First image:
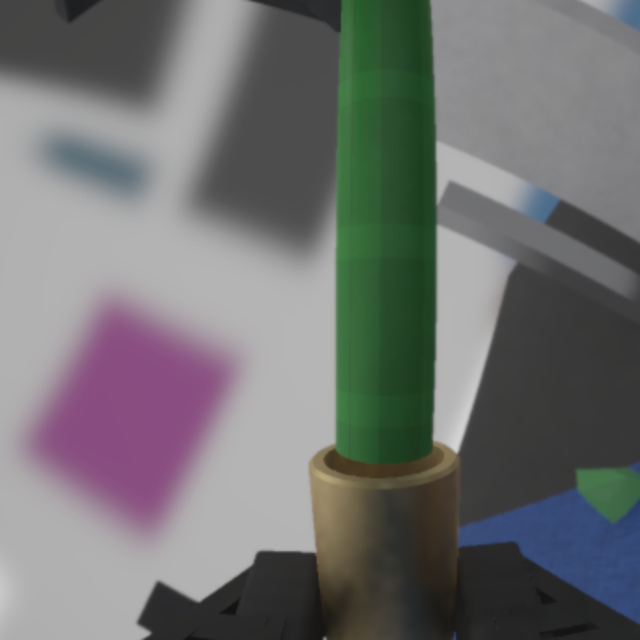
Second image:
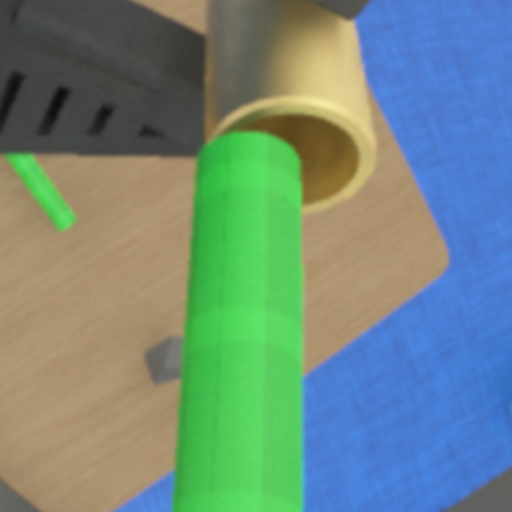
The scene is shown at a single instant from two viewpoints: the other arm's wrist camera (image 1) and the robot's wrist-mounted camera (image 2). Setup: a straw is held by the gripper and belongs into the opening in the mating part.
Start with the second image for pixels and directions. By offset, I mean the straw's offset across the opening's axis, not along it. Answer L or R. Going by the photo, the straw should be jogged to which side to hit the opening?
R
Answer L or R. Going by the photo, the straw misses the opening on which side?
L
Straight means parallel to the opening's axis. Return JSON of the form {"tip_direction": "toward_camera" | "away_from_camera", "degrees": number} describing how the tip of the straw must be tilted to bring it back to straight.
{"tip_direction": "away_from_camera", "degrees": 2}
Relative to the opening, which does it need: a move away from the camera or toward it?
away
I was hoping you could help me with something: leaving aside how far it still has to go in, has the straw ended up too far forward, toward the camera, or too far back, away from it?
forward
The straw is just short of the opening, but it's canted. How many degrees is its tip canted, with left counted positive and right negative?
-2°
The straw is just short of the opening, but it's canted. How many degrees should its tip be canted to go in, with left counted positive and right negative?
+2°
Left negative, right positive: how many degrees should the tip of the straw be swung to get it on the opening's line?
-2°
